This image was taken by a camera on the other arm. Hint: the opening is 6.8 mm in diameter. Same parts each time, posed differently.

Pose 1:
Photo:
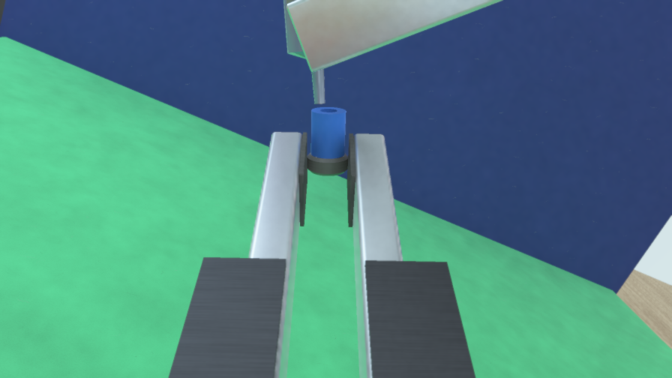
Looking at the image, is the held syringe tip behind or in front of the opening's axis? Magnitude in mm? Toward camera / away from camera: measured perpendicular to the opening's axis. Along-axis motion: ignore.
0 mm
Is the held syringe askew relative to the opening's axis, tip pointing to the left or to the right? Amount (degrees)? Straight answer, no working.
5° right
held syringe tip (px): (319, 103)

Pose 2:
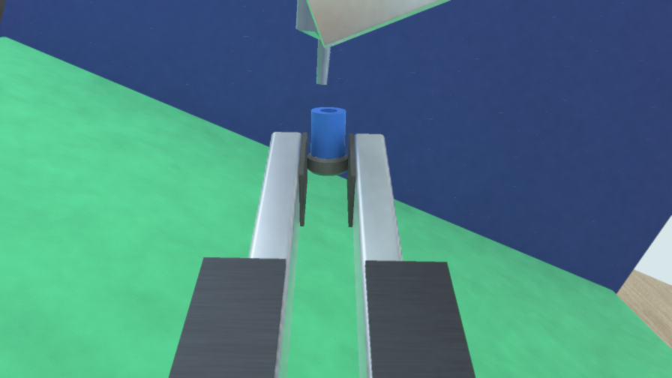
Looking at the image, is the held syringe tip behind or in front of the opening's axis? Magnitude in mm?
2 mm behind
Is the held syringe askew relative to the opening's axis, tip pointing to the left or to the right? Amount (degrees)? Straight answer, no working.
3° left
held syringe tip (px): (321, 83)

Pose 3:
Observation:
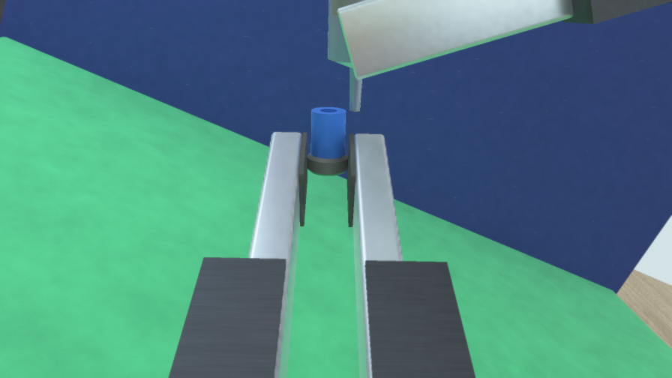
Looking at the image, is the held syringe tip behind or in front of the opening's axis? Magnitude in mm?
1 mm behind
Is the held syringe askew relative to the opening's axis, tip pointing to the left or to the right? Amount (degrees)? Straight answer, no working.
0°
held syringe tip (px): (354, 110)

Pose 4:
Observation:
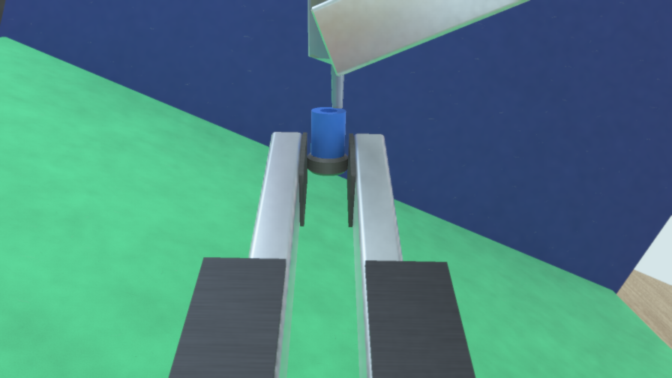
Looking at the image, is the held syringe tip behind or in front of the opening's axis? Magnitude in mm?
0 mm
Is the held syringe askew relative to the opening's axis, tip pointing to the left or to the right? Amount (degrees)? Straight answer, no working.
1° right
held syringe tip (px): (337, 107)

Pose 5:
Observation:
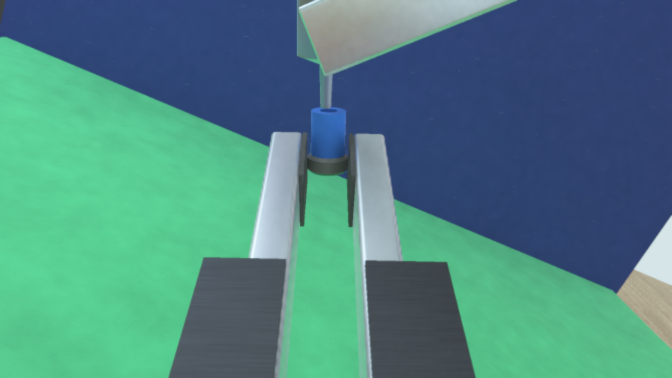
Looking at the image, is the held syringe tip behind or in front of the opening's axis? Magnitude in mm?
0 mm
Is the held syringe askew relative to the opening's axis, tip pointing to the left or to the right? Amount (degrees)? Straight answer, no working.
0°
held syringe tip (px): (325, 107)

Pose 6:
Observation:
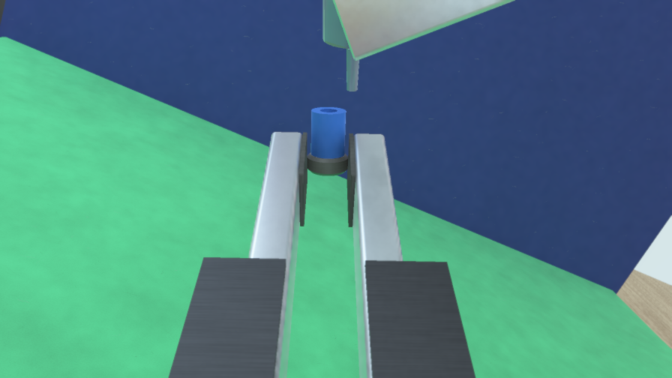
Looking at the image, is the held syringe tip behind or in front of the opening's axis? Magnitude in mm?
0 mm
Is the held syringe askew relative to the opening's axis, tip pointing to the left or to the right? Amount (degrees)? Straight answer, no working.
1° right
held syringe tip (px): (352, 89)

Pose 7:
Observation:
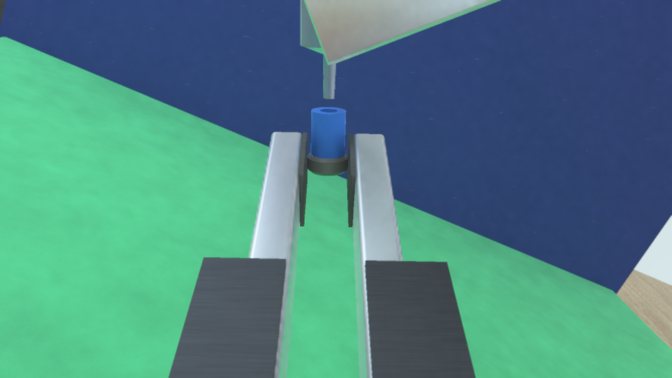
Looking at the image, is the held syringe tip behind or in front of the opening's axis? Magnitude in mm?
0 mm
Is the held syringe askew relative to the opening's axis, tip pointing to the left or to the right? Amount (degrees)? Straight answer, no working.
0°
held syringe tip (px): (328, 98)

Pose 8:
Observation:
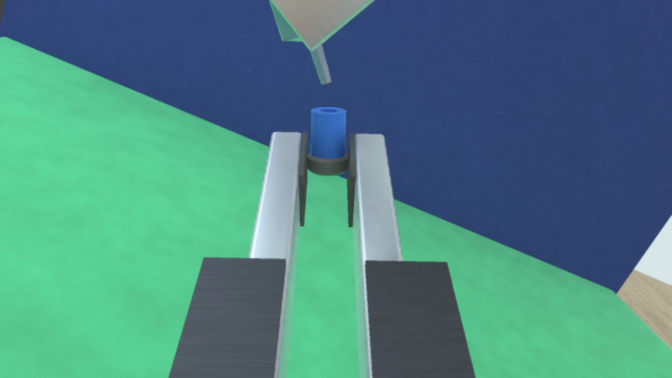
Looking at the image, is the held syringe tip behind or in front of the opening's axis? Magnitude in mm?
2 mm in front
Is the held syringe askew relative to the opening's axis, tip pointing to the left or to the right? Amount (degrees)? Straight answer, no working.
18° right
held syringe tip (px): (326, 82)
